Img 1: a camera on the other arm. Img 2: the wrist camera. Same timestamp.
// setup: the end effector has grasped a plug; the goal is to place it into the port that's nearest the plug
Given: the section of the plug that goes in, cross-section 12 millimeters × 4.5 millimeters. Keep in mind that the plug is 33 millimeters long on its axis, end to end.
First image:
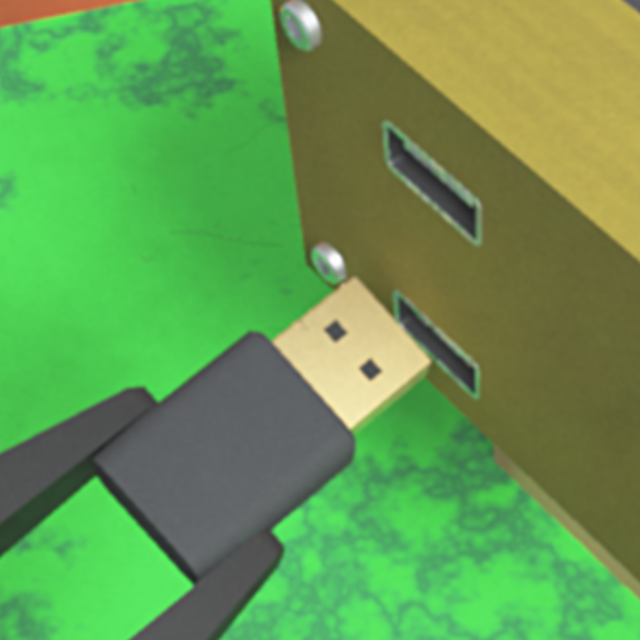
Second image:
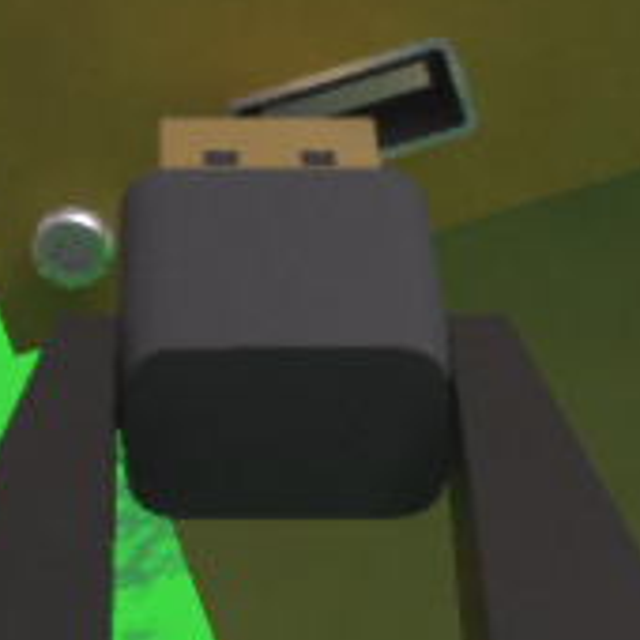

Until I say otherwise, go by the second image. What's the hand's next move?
Swing the plug's back end 4° left and 4° towards the camera, pivoting on its tip. Turn it 19° counterclockwise, as seen from its back end. Move the plug 4.6 mm right and 1.9 mm towards the camera. Then push it straight in.

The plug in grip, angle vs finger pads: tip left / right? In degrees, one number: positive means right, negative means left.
-1
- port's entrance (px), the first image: (436,344)
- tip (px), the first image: (391,325)
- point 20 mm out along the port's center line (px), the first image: (283,450)
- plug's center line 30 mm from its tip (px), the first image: (168,506)
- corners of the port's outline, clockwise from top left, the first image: (397,293), (475,367), (475,395), (398,323)
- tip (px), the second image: (265,153)
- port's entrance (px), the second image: (350,117)
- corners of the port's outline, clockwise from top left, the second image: (232,110), (442,45), (469,124), (260,188)
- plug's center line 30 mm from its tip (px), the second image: (284,405)
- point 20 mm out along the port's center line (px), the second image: (344,247)
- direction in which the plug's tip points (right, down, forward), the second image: [-0.01, -0.30, 0.95]
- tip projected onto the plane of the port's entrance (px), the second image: (266,142)
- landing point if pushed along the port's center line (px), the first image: (405,315)

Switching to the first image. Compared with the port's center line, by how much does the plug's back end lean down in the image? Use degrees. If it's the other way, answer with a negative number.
5

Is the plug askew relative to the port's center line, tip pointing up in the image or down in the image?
up
